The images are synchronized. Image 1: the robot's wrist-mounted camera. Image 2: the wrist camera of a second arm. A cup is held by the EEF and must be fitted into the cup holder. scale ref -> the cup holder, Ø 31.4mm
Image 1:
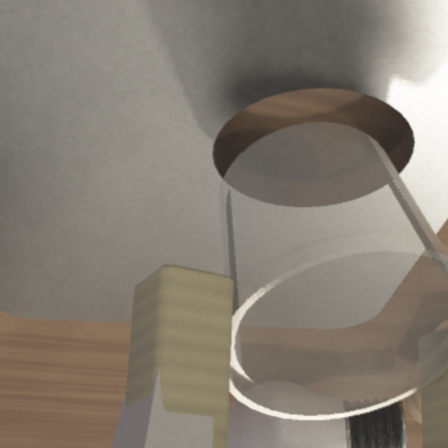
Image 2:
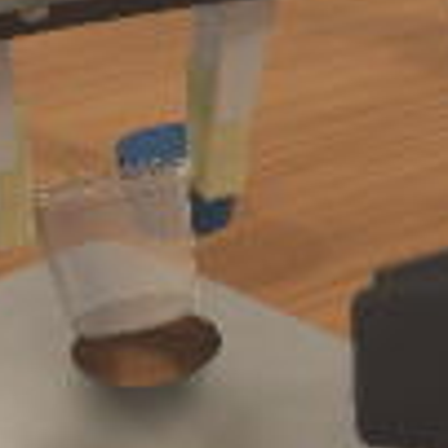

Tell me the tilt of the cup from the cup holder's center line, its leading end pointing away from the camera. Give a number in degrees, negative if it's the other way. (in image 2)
-15.7
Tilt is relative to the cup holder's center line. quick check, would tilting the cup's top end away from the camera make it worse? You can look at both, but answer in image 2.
yes
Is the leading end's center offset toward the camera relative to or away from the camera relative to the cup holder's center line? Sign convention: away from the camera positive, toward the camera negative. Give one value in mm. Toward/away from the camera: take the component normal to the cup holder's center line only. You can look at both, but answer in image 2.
-0.7
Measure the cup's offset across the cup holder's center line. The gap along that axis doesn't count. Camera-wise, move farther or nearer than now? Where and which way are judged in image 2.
Farther
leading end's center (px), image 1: [306, 193]
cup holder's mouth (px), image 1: [314, 153]
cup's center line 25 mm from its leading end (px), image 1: [346, 320]
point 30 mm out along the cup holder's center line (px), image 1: [330, 331]
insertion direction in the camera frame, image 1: [-0.08, -0.88, 0.46]
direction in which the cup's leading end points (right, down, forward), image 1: [-0.23, -0.72, 0.65]
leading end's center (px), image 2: [133, 314]
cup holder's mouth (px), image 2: [145, 344]
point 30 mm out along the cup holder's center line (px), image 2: [132, 212]
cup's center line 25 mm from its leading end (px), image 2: [108, 194]
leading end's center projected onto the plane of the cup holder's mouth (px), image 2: [136, 347]
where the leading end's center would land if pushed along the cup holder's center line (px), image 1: [302, 150]
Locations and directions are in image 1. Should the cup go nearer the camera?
No
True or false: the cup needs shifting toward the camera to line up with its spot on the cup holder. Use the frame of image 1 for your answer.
False
